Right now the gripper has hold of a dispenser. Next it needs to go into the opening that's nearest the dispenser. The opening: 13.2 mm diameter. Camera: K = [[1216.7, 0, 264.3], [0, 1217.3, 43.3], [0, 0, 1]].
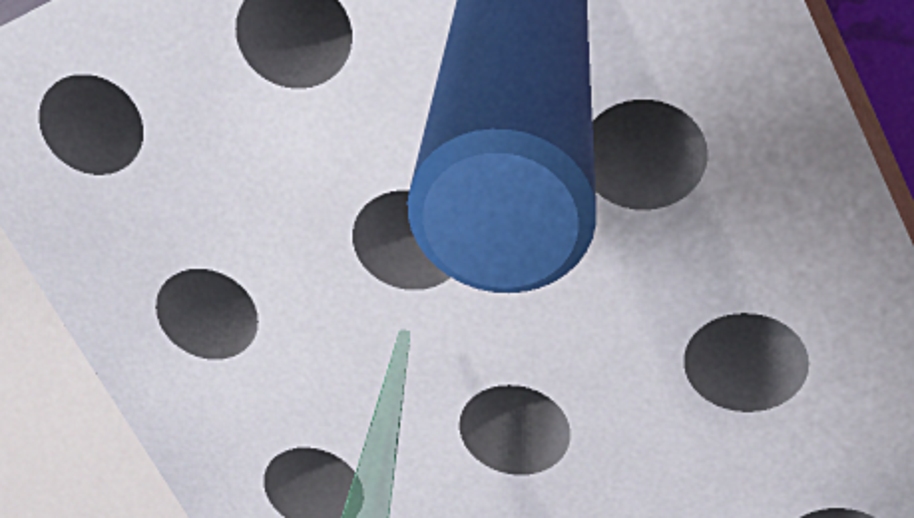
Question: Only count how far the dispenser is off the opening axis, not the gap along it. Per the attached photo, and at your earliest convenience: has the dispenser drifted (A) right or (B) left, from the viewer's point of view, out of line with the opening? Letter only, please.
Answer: A

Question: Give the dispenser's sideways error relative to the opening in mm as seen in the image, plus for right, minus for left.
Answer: +2 mm

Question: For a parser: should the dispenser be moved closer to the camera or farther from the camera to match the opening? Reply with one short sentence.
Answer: It should be moved closer to the camera.
